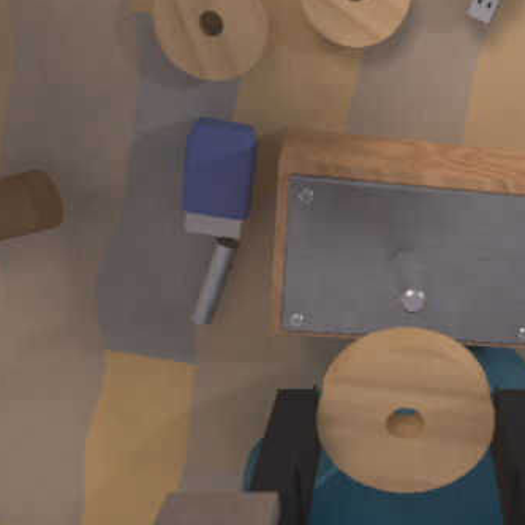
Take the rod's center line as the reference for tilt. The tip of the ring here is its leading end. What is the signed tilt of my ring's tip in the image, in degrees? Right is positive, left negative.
6°

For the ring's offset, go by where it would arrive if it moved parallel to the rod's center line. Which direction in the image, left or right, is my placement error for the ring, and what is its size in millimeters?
Left, 6.9 mm

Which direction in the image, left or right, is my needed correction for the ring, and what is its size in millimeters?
Right, 6.9 mm

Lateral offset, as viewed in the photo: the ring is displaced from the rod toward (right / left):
Left

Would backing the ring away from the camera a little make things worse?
No

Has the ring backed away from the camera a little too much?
No
